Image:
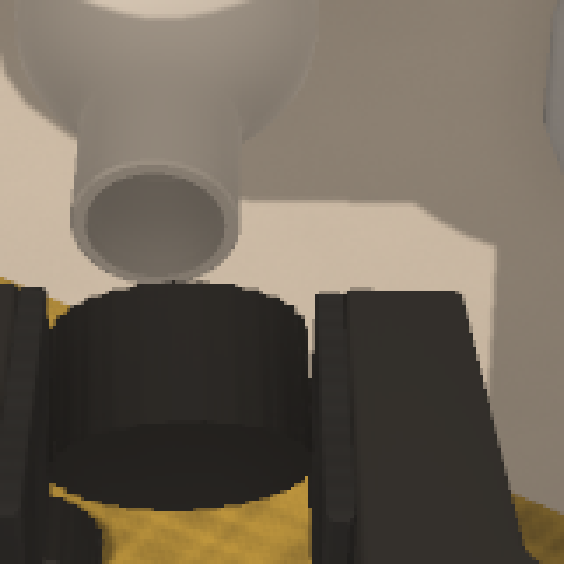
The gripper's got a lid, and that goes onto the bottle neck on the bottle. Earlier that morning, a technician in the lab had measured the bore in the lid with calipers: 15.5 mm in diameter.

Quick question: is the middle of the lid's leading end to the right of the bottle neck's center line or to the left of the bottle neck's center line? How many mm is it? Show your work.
Leading end at (178,334), bottle neck at (154,226)
Gap along the axis ≈ 13.1 mm
Pushed straight on, it lands at (182,221)
Its miss has a component of 27.3 px to the right
Scale that way ≈ 11.35 px/mm
Offset = 27.3 / 11.35 = 2.4 mm
Final answer: 2.4 mm right
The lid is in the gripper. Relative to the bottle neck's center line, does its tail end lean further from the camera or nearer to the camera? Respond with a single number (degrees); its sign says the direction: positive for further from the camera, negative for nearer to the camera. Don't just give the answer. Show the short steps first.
Leading end at (178,334)
10 mm back along its center line: (181,454)
If it were straight, that would be at (174,431)
The difference has a component of 29.9 px further from the camera
At about 8.54 px/mm, that's 29.9 / 8.54 = 3.5 mm
Its tail end leans asin(3.5 / 10) = 20° that way, so its leading end points nearer to the camera
Final answer: 20
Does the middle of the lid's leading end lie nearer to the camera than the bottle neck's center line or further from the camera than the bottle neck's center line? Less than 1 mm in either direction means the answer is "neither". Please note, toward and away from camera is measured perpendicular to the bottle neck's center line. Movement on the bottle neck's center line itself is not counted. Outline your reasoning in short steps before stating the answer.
Leading end at (178,334), bottle neck at (154,226)
Gap along the axis ≈ 13.1 mm
Pushed straight on, it lands at (182,221)
Its miss has a component of 5.5 px nearer to the camera
Scale that way ≈ 8.32 px/mm
Offset = 5.5 / 8.32 = 0.7 mm
Final answer: neither
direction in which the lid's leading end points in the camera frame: [-0.03, -0.81, 0.59]
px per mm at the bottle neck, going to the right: 11.3
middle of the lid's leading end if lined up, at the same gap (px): (148,338)
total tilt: 21°
